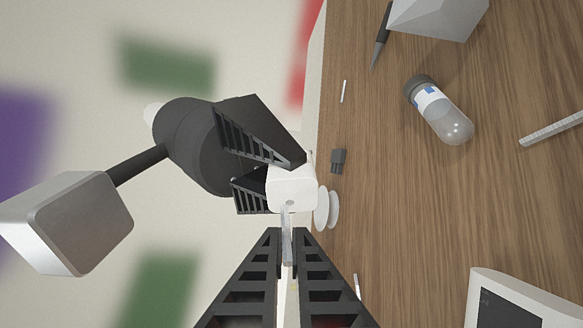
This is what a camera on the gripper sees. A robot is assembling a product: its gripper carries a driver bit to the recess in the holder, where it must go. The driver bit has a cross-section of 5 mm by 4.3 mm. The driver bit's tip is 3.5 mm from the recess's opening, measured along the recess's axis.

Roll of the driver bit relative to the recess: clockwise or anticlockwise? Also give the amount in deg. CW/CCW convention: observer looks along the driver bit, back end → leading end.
Can't tell exactly from this view: probably between 23 degrees clockwise and 12 degrees anticlockwise. A closer look or another angle would help.

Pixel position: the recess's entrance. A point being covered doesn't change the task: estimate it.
(289,203)

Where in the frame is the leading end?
(284,206)

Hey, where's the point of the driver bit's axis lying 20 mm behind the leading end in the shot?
(286,234)

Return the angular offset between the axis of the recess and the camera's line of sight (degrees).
39 degrees

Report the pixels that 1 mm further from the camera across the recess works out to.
1.4

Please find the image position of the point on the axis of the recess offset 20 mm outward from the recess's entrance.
(290,229)

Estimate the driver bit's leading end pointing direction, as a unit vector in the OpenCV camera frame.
[-0.07, -0.47, 0.88]

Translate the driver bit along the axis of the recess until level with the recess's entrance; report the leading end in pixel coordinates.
(284,202)
